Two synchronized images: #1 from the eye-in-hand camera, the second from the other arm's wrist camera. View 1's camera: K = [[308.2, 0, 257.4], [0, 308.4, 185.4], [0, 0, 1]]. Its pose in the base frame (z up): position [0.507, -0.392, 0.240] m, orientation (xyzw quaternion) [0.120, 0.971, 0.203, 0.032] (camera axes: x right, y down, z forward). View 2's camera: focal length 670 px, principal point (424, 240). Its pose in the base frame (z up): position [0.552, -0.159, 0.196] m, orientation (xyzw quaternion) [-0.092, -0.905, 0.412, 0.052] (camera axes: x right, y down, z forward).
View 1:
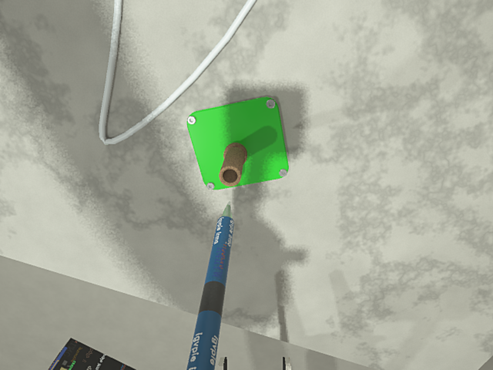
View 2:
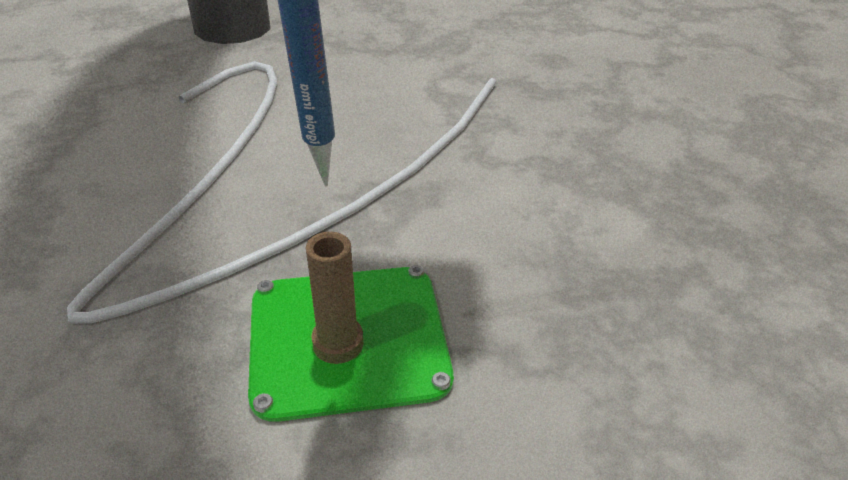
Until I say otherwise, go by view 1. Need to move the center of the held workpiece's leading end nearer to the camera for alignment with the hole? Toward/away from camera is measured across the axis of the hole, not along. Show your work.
View 1: leading end at (229, 201), hole at (229, 176)
View 2: leading end at (326, 185), hole at (328, 245)
Let g be the gap along the axis, d the offset away from view 1's camera, and s the offset to the right in view 1
s ≈ 3.2 mm
In view 1 it looks 14.2 mm out along the axis: 0.39 g + 0.92 d - 0.02 s = 14.2
In view 2 it looks 17.3 mm out along the axis: 0.75 g - 0.59 d - 0.29 s = 17.3
Solving: g = 27.4 mm, d = 3.9 mm
Answer: Yes

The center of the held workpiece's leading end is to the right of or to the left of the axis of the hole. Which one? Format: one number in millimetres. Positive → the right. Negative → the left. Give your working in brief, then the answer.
Leading end at (229, 201), hole at (229, 176)
Gap along the axis ≈ 27.3 mm
Pushed straight in, it lands at (233, 183)
Its miss has a component of 4.9 px to the right
Scale that way ≈ 1.53 px/mm
Offset = 4.9 / 1.53 = 3.2 mm
Answer: 3.2

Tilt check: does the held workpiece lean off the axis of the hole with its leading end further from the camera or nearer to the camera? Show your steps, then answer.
If it were straight, the held workpiece would be seen about 27° from end-on
It's seen about 36° from end-on
Its back end leans 36 - 27 = 9° further from the camera, so its leading end points nearer to the camera
Answer: Nearer
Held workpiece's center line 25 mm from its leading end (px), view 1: (224, 230)
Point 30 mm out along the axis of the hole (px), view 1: (224, 196)
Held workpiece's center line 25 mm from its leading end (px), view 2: (315, 117)
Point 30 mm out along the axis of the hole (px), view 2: (320, 168)
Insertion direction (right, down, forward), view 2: [-0.02, 0.76, 0.66]
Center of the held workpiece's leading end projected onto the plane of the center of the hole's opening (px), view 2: (332, 255)

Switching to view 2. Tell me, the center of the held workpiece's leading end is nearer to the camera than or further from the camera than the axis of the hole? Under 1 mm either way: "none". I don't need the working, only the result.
Nearer

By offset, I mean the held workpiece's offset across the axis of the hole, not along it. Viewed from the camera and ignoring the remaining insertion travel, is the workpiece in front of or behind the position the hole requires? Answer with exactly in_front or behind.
in_front
